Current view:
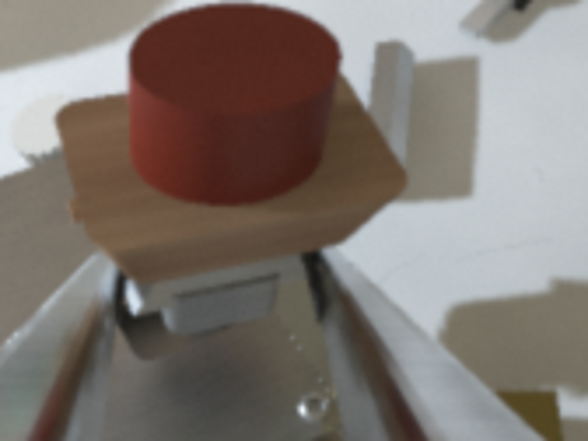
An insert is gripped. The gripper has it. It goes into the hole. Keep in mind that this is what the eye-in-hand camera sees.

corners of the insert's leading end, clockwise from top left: (154, 284), (253, 263), (275, 314), (172, 337)
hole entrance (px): (175, 315)

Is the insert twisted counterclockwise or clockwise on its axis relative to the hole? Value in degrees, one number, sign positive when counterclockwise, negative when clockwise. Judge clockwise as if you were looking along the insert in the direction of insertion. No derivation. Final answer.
-11

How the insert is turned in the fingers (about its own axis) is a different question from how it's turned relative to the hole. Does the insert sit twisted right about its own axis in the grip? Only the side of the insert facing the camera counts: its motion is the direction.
yes
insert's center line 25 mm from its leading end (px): (221, 223)

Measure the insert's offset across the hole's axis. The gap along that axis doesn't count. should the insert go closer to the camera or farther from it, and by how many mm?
farther from the camera, 4 mm

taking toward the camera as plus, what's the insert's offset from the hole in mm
+4 mm
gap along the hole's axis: 12 mm
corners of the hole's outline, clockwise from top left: (109, 310), (207, 270), (241, 321), (140, 365)
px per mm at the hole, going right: 4.3

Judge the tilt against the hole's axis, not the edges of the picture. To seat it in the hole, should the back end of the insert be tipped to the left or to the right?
left
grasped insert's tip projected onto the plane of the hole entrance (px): (213, 328)
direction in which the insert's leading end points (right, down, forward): [-0.04, 0.65, 0.76]

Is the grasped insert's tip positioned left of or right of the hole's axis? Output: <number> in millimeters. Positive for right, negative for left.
9

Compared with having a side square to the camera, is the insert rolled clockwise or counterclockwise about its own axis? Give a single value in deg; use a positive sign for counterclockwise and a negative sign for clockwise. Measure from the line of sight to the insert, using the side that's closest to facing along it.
21

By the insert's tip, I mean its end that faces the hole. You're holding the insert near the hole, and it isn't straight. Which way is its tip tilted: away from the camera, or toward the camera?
toward

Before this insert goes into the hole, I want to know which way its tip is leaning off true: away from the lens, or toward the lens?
Toward the lens
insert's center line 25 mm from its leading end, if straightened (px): (215, 226)
